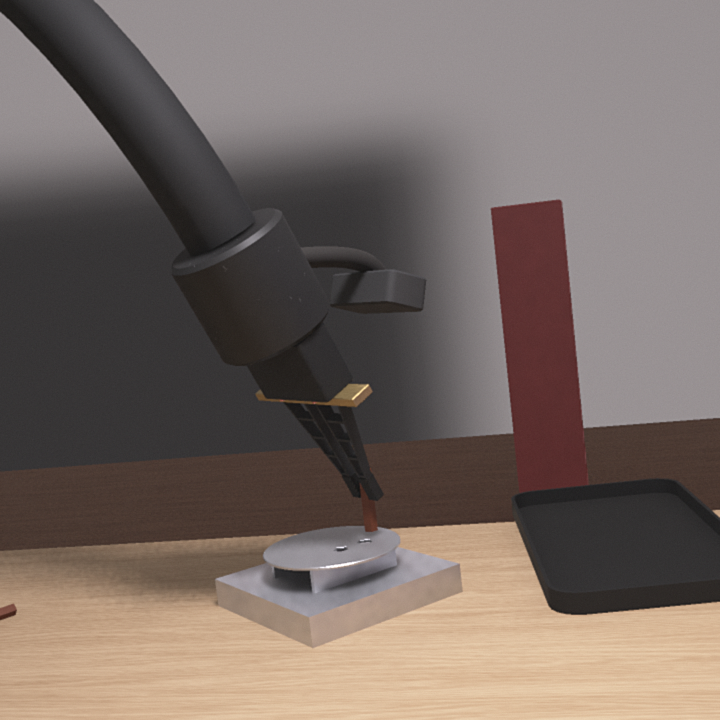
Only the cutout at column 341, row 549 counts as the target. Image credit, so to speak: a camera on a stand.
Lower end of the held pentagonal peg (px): [371, 530]
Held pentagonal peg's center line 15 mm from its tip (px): [368, 508]
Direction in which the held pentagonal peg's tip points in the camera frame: [0.11, 0.99, 0.11]
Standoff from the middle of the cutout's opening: 3.8 mm
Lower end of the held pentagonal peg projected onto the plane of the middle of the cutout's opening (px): [372, 535]

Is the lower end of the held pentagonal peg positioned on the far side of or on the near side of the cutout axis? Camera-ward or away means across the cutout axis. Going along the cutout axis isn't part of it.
Far side

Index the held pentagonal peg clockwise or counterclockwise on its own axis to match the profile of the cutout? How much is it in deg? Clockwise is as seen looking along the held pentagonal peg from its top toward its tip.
Unclear from this view: somewhere between 30.0° clockwise and 6.0° counterclockwise. A closer look or another angle would help.

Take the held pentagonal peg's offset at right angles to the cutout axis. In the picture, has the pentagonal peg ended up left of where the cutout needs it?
No

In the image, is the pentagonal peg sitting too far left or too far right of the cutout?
Right
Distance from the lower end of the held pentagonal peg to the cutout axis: 30.2 mm
